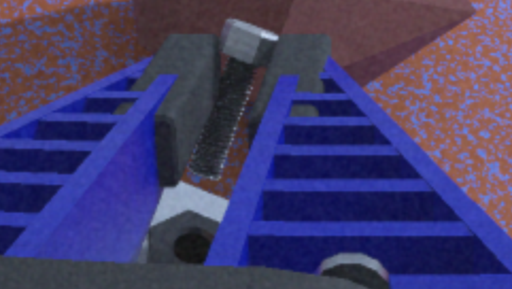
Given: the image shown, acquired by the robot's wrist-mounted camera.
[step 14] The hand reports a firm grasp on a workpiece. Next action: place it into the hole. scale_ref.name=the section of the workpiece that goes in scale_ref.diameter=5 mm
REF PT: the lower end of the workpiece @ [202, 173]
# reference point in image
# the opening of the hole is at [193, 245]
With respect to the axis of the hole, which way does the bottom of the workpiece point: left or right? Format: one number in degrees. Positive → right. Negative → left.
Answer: -12
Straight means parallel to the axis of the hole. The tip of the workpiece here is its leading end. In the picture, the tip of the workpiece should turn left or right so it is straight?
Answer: right
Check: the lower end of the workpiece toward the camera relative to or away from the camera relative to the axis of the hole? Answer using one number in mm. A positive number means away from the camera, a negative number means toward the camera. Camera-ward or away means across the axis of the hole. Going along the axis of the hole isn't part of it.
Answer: 3.8
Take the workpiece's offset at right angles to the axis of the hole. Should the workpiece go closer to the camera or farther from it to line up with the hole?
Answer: Closer
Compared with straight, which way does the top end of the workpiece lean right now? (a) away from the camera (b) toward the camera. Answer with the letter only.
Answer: a
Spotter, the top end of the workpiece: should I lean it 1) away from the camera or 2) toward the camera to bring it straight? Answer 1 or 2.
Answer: 2
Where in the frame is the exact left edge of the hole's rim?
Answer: [173, 242]
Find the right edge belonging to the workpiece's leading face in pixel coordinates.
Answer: [218, 179]
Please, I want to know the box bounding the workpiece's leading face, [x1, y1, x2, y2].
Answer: [186, 167, 218, 180]
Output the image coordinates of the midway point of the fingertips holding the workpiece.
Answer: [249, 63]
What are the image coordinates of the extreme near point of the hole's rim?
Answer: [191, 260]
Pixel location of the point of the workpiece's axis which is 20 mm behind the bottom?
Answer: [250, 43]
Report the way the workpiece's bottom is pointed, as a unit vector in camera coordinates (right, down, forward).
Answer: [-0.35, 0.94, 0.00]
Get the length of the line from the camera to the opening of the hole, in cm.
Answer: 15.2 cm
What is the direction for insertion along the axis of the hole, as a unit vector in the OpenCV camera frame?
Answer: [-0.21, 0.80, 0.56]
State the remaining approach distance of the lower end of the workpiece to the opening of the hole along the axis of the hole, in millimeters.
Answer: 11.5 mm
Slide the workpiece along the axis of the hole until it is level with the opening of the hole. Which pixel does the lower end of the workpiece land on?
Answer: [195, 226]
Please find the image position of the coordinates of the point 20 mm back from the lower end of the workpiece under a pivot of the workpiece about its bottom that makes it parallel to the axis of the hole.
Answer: [217, 66]
